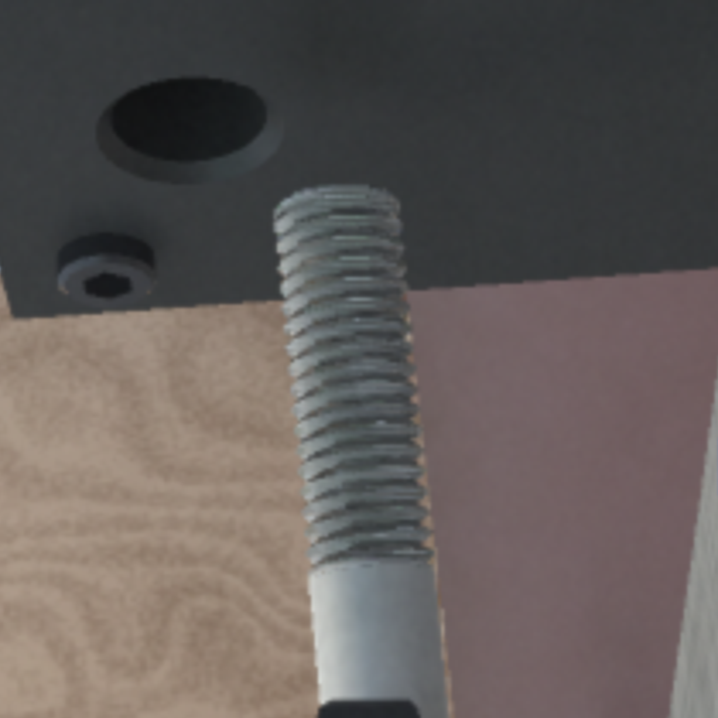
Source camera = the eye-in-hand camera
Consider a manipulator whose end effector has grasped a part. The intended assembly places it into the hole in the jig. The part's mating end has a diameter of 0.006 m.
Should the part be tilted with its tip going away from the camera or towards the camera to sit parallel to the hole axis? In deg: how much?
Away, 10.9°
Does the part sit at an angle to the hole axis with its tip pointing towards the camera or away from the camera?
Towards
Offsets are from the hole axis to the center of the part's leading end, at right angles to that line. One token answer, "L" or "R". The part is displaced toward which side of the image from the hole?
R
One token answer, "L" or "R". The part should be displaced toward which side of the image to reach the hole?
L
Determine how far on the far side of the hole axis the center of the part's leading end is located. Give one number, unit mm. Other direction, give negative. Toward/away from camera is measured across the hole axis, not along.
-1
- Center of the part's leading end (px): (336, 205)
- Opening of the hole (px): (190, 132)
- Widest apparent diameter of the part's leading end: 125 px
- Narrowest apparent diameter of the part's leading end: 44 px
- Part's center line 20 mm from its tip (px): (377, 633)
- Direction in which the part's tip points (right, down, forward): [-0.10, -0.99, 0.04]
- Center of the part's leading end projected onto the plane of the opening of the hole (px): (328, 116)
